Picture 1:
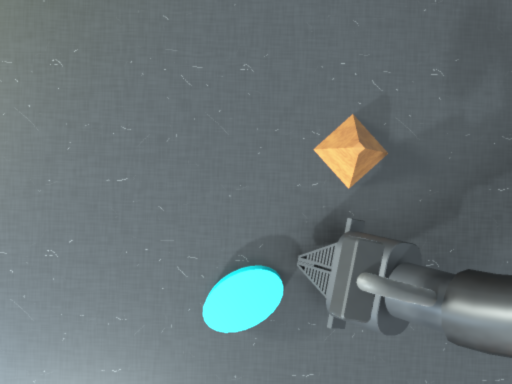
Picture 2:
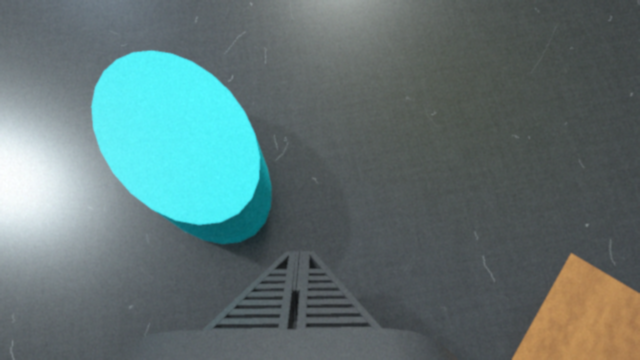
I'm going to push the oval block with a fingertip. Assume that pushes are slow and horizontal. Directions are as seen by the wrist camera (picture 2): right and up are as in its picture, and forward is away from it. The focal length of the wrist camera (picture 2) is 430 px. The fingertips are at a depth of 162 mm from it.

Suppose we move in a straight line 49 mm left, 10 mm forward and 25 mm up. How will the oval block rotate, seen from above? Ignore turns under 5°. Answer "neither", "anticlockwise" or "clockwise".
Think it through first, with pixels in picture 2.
The push goes from [300, 266] to [179, 198].
In picture 2, it goes mostly left.
The center of mass is at [188, 149]. Projected to the push's height, it's at [181, 141].
The push's line passes below the center of mass.
Pushing left, below the center of mass, turns it clockwise.
Answer: clockwise

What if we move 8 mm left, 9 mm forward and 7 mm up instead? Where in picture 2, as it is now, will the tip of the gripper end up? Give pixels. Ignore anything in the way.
[280, 244]

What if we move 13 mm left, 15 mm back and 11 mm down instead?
[260, 306]

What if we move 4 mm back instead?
[299, 268]

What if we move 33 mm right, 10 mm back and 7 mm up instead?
[393, 250]

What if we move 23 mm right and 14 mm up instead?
[361, 228]

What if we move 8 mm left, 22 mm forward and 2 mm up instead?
[284, 251]
